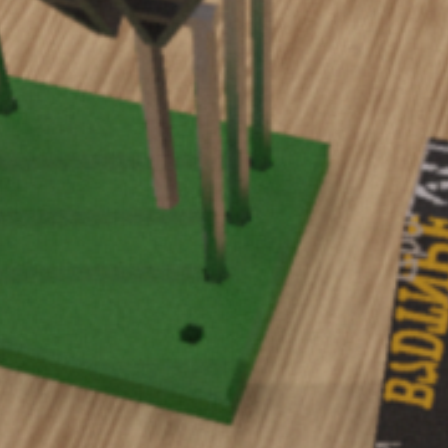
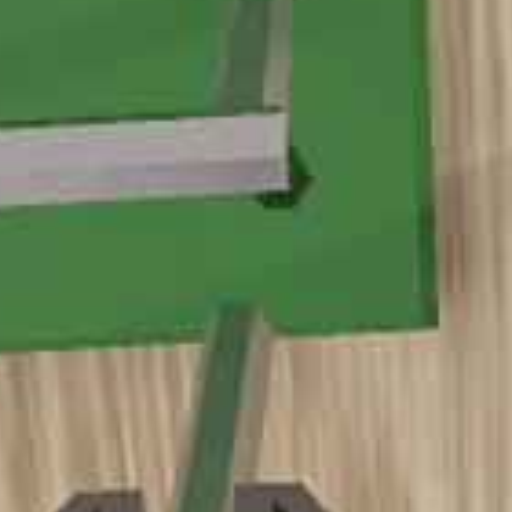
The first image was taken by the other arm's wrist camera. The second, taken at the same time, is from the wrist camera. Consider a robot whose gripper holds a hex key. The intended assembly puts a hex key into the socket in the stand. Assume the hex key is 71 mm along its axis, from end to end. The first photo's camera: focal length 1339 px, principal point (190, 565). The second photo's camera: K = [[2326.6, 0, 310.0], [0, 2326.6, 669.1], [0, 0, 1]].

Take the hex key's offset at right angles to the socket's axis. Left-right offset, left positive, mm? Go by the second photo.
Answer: 1.9 mm
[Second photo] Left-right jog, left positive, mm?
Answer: -1.9 mm
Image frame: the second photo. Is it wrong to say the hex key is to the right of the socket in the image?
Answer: Yes
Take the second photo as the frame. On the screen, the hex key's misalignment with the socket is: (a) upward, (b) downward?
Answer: (b) downward
